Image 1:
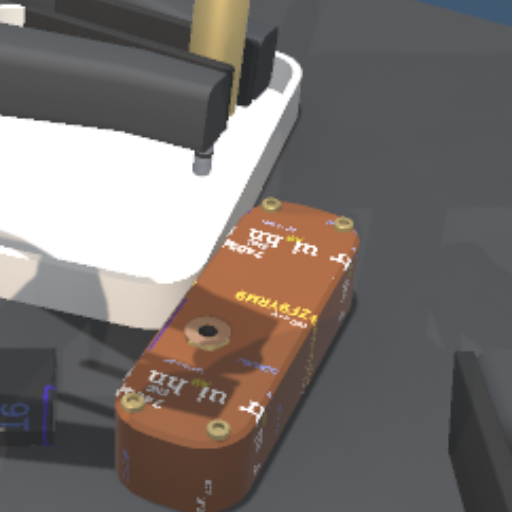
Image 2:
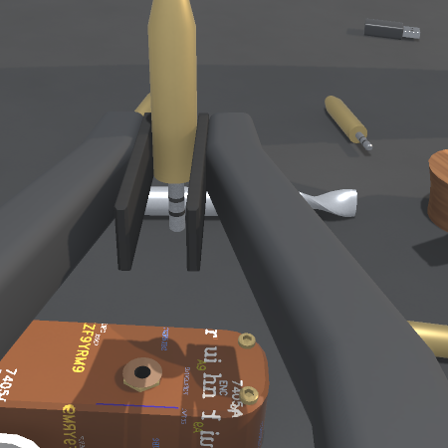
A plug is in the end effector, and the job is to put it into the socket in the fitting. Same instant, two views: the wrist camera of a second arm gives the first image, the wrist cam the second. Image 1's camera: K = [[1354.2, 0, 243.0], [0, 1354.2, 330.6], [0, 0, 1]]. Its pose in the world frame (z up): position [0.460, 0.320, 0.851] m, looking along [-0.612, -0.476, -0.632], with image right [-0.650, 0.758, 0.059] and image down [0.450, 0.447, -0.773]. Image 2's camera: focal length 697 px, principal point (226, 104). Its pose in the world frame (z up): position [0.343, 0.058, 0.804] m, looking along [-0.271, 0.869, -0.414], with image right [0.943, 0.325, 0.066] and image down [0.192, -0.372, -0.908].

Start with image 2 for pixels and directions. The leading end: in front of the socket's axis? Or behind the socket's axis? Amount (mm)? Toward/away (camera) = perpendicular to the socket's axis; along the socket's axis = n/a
In front, 0.8 mm
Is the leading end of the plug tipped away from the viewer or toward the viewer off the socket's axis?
Toward
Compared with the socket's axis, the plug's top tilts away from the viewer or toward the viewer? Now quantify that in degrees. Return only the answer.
Away, 3°
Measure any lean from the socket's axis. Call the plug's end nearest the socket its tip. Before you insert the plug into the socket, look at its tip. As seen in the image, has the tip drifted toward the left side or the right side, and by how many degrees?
The right side, 3 degrees
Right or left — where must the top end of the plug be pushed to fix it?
It must be pushed to the right.
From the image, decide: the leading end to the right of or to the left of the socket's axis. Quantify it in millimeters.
Right, 7.1 mm
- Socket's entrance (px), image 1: (207, 331)
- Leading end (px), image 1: (201, 173)
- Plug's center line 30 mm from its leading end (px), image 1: (219, 25)
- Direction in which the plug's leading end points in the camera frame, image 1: [-0.12, 0.79, 0.59]
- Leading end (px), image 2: (177, 229)
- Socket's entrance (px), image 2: (142, 372)
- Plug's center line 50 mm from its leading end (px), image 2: (171, 9)
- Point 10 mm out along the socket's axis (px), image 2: (143, 341)
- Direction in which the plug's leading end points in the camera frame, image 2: [0.00, 0.93, 0.37]
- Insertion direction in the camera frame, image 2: [-0.07, 0.91, 0.41]
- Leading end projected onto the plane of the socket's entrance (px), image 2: (171, 374)
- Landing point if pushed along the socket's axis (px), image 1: (193, 350)
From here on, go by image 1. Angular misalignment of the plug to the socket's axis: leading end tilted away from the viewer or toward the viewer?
Toward
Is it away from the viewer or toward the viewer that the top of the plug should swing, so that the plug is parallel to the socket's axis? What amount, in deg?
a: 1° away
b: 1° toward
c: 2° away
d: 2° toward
d
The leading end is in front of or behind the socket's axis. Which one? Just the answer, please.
In front
